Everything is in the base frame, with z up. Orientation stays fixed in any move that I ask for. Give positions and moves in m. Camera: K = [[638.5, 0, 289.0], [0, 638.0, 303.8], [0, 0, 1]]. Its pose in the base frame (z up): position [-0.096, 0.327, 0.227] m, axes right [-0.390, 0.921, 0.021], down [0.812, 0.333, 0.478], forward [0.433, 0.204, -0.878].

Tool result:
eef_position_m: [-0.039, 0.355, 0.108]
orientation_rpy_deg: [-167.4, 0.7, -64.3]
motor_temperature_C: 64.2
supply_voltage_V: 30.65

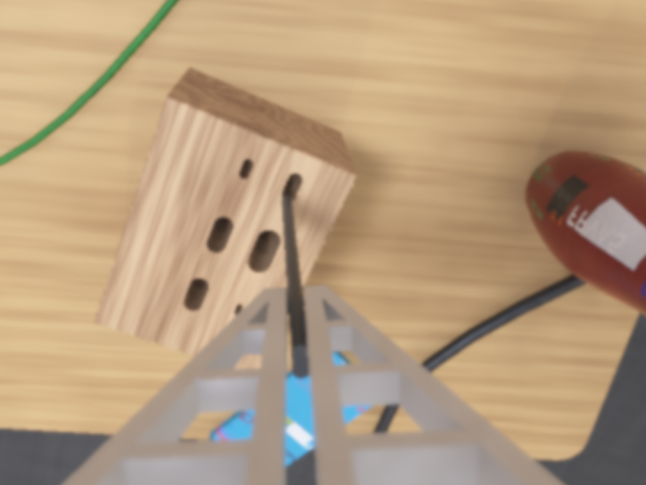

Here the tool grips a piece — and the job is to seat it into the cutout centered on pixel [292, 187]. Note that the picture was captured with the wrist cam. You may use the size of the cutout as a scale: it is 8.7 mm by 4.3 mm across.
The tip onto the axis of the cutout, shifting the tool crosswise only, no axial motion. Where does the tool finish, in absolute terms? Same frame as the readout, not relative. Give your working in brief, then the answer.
Now at [-0.039, 0.355, 0.108]
Move by [-0.005, -0.001, 0.000]
x: -0.039 - 0.005 = -0.044
y: 0.355 - 0.001 = 0.354
z: 0.108 + 0.000 = 0.108
=> [-0.044, 0.354, 0.108]

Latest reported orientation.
[-167.4, 0.7, -64.3]

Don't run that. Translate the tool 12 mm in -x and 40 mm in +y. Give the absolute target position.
[-0.051, 0.395, 0.108]
